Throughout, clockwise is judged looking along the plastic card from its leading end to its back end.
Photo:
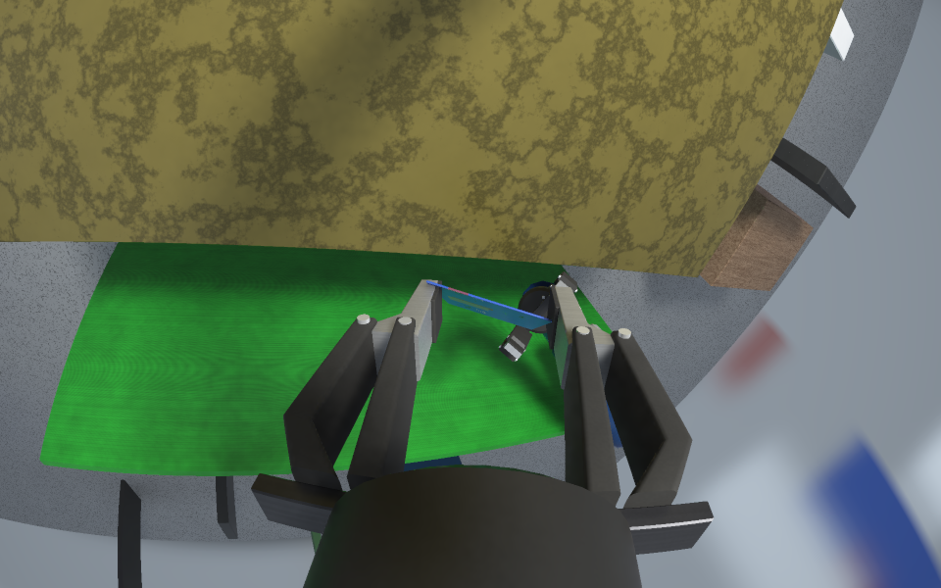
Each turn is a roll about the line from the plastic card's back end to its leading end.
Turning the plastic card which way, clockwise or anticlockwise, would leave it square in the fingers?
clockwise
